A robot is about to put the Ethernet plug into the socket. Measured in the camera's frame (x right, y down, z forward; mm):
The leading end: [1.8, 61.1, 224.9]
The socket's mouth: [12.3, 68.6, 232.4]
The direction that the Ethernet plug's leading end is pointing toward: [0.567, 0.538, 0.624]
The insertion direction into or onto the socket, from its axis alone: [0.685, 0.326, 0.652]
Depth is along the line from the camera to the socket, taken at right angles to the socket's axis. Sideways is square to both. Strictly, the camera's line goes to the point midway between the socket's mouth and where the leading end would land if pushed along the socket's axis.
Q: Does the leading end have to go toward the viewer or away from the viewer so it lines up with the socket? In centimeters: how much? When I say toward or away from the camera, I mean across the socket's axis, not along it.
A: 0.2 cm toward
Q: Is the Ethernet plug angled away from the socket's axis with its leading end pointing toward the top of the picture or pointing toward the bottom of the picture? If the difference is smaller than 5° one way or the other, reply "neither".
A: down
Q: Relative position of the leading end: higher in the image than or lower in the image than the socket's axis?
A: higher
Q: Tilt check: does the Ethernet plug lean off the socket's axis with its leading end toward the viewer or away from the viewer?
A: away
